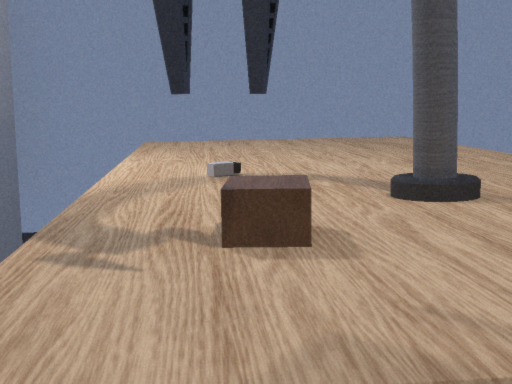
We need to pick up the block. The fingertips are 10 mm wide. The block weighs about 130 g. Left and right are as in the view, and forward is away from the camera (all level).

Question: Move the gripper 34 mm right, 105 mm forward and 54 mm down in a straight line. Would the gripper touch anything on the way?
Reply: No.
